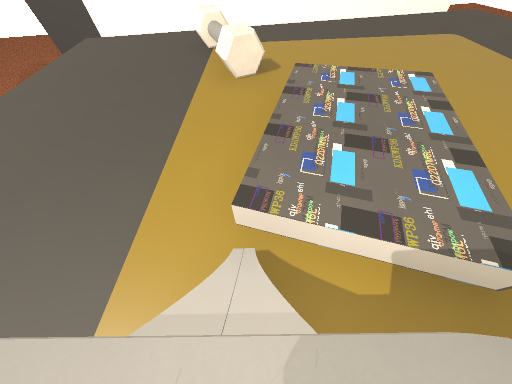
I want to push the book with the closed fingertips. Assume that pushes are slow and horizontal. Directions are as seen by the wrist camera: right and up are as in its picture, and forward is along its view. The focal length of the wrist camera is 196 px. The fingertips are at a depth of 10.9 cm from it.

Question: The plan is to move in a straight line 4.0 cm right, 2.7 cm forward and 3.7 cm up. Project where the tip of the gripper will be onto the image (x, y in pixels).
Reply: (304, 190)

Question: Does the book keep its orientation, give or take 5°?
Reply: Yes

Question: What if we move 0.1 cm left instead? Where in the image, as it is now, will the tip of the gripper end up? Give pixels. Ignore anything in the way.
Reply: (242, 256)

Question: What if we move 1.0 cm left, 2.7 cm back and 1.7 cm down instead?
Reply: (218, 318)

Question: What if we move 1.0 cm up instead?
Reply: (244, 238)

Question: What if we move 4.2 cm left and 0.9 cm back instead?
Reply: (161, 262)
